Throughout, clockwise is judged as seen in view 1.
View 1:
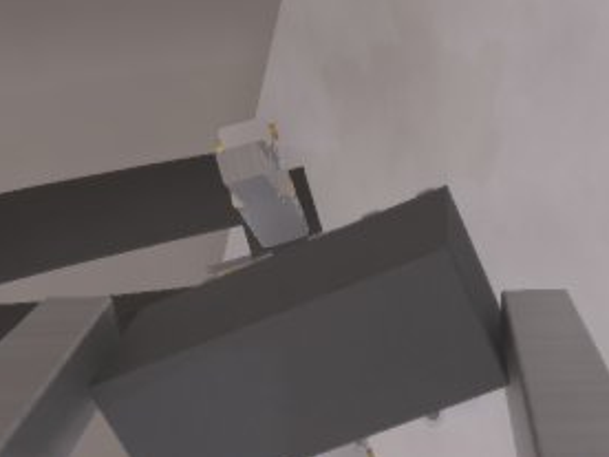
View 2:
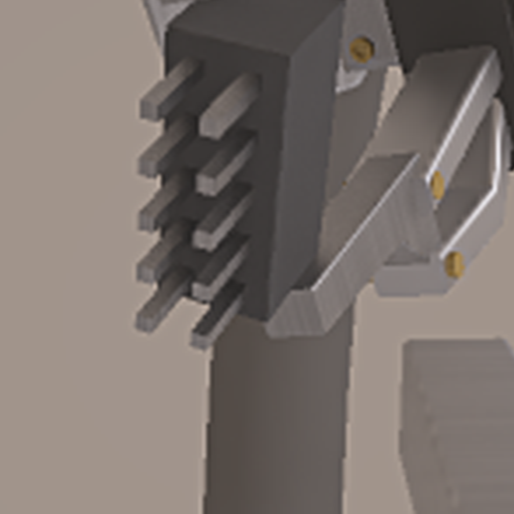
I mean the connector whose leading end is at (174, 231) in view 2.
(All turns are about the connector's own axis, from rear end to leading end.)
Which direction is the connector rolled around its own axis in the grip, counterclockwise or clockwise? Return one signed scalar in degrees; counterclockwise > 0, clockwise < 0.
+22
